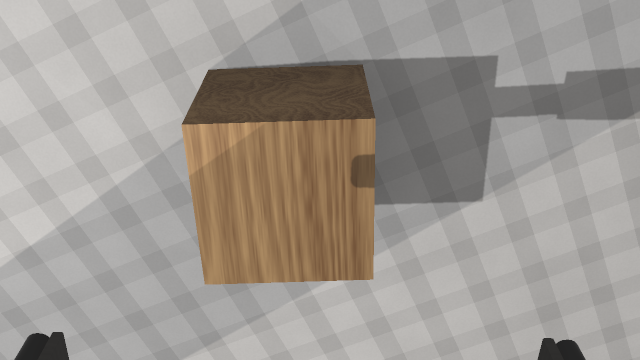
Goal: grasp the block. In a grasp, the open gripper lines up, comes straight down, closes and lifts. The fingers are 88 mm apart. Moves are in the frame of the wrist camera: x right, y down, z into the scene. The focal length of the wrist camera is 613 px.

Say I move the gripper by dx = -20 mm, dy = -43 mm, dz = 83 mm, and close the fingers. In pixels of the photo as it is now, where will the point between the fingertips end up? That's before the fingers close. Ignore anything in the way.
[248, 147]

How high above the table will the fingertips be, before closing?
21 mm

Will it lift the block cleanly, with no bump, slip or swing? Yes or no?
Yes
